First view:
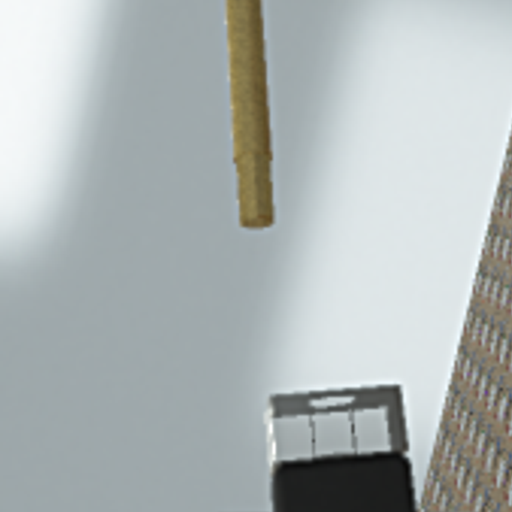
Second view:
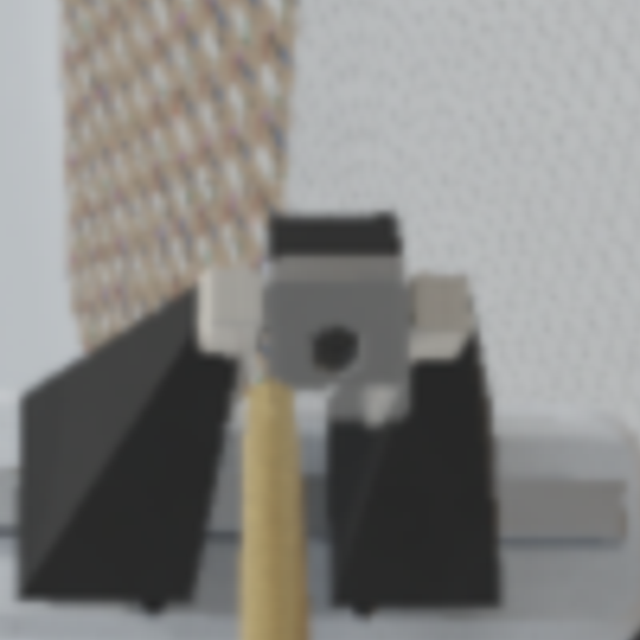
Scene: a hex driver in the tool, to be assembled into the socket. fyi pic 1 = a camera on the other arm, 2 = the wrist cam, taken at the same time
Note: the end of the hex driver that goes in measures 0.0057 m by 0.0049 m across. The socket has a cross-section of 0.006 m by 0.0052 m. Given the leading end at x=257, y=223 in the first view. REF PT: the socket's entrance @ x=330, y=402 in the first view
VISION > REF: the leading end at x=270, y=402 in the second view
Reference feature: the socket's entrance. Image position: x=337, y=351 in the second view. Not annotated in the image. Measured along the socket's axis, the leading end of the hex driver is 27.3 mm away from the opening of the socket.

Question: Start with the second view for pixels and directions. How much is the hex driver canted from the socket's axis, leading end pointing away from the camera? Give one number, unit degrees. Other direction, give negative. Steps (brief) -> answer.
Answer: If it were straight, the hex driver would be seen about 24° from end-on
It's seen about 24° from end-on
Its rear end leans 24 - 24 = 0°
Answer: 0
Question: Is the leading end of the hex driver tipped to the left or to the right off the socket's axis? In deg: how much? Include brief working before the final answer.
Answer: Leading end at x=270, y=402
30 mm back along its center line: x=273, y=543
If it were straight, that would be at x=267, y=543
The difference has a component of 6.6 px to the right
At about 11.34 px/mm, that's 6.6 / 11.34 = 0.6 mm
Its rear end leans asin(0.6 / 30) = 1° that way, so its leading end points to the left
Answer: 1° left
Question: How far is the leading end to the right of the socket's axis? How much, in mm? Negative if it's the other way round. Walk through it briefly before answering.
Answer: Leading end at x=270, y=402, socket at x=337, y=351
Gap along the axis ≈ 27.3 mm
Pushed straight in, it lands at x=272, y=303
Its miss has a component of 64.0 px to the left
Scale that way ≈ 8.78 px/mm
Offset = 64.0 / 8.78 = 7.3 mm
Answer: -7.3
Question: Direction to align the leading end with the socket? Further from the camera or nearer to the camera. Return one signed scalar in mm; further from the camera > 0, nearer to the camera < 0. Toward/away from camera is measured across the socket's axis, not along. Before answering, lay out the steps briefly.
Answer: The second view: leading end at x=270, y=402, socket at x=337, y=351
The first view: leading end at x=257, y=223, socket at x=330, y=402
Let g be the gap along the axis, d the offset away from the second view's camera, and s the offset to the right in the second view
s ≈ -7.3 mm
In the second view it looks 4.9 mm out along the axis: 0.39 g + 0.92 d + 0.04 s = 4.9
In the first view it looks 26.0 mm out along the axis: 0.99 g + 0.17 d - 0.01 s = 26.0
Solving: g = 27.2 mm, d = -5.9 mm
Answer: 5.9
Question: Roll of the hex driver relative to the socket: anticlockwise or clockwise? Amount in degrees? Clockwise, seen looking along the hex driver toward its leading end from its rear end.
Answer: Unclear from this view: probably between 15° clockwise and 18° anticlockwise. I'd look again from closer, or from another side.
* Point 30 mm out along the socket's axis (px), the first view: x=308, y=186
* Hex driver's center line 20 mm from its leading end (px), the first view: x=249, y=98
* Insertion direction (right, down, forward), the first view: [0.10, 0.93, -0.35]
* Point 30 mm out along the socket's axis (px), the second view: x=343, y=466
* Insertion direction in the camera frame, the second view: [0.02, -0.40, 0.91]
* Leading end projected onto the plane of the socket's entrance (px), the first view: x=272, y=414
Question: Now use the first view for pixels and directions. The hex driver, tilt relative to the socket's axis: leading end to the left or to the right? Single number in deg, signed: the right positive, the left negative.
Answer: -1
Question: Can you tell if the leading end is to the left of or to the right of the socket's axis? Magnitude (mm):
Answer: 7.6 mm left
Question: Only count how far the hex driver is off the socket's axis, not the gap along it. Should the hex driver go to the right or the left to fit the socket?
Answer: It should go to the right.
